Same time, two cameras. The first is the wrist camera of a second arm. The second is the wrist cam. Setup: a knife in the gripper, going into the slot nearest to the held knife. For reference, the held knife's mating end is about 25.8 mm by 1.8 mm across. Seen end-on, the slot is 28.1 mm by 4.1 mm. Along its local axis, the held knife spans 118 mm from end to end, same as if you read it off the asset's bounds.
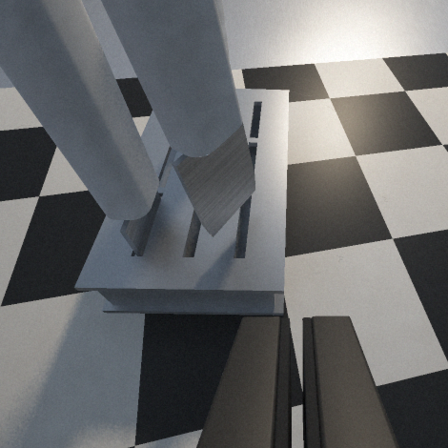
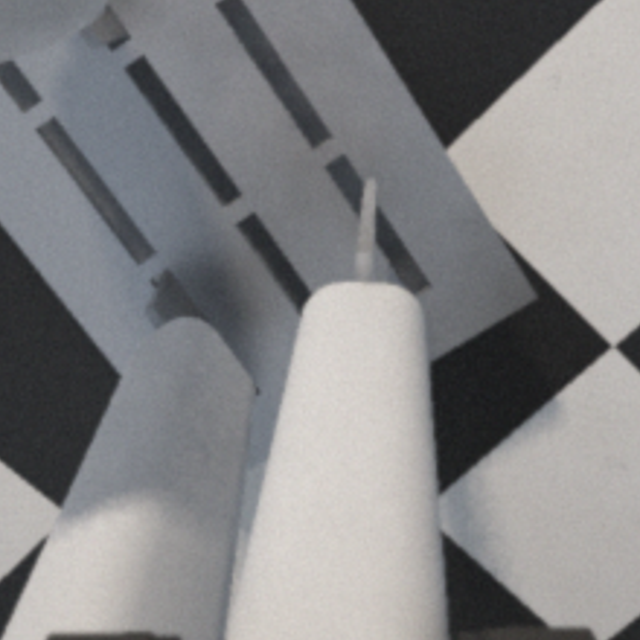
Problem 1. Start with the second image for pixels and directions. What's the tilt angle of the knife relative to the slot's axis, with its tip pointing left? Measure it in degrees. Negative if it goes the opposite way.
-5
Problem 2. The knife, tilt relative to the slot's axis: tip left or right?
right
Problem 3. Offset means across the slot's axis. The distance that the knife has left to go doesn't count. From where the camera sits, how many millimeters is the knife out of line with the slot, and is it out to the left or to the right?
2 mm, to the left
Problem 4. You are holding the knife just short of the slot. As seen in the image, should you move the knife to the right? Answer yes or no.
Yes
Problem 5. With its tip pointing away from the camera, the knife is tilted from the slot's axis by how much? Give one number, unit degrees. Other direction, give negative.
-1
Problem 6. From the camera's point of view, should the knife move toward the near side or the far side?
Toward the near side.
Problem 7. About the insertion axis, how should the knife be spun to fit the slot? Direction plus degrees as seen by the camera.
CCW 33°
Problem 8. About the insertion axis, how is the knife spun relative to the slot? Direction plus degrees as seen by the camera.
CW 33°
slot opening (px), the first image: (243, 224)
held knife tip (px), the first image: (234, 211)
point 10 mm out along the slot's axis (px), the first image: (240, 209)
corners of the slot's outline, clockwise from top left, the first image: (241, 195), (251, 195), (244, 258), (233, 258)
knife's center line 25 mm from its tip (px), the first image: (218, 164)
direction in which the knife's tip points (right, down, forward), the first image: [0.06, 0.65, 0.76]
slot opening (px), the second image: (379, 228)
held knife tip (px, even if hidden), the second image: (370, 251)
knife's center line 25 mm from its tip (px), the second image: (366, 313)
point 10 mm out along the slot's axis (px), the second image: (383, 245)
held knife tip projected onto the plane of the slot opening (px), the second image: (367, 236)
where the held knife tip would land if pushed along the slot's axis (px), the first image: (236, 224)
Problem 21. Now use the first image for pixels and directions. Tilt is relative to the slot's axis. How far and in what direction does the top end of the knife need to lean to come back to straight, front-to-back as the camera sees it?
2° toward the camera
